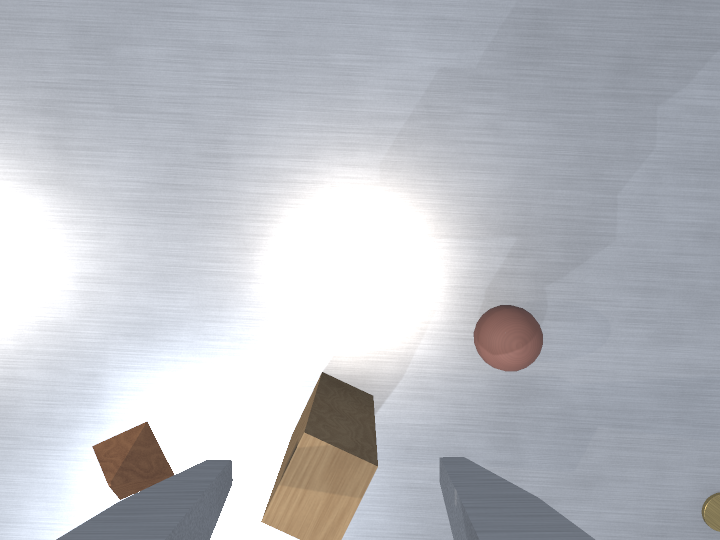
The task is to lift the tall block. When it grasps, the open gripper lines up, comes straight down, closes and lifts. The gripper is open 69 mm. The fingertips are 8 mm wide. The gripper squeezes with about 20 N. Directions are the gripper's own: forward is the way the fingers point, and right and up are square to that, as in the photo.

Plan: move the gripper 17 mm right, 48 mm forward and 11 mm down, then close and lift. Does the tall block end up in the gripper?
No

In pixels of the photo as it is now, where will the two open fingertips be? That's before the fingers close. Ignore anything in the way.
(303, 438) and (460, 436)

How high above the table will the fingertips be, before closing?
25 mm
